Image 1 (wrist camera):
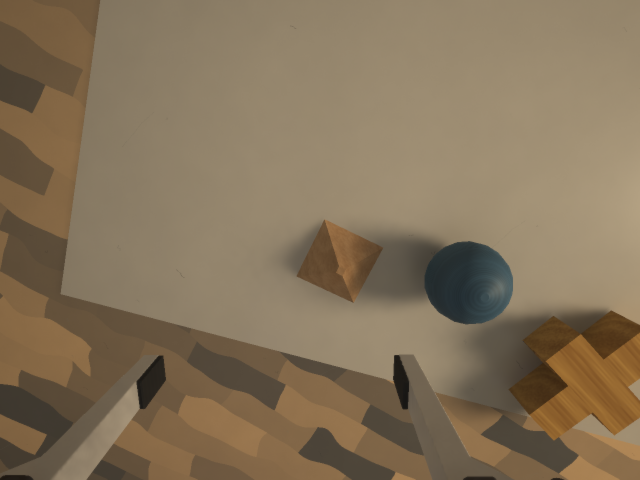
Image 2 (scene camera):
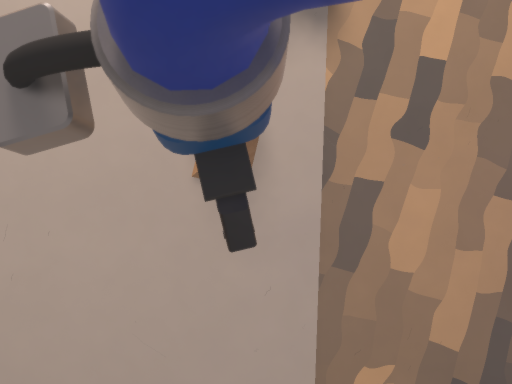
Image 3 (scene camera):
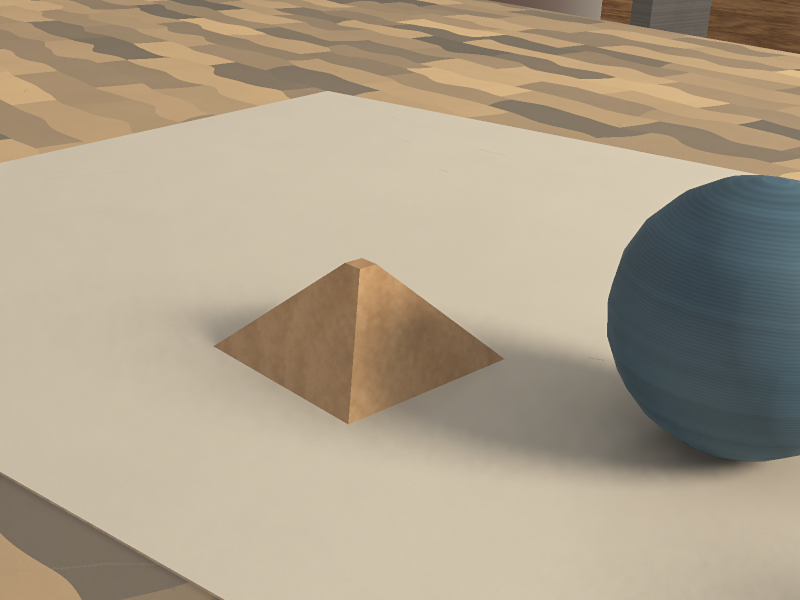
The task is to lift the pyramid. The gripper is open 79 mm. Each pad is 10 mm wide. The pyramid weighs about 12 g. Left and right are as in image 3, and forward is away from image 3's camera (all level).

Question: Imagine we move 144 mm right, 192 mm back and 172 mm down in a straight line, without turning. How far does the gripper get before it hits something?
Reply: About 204 mm
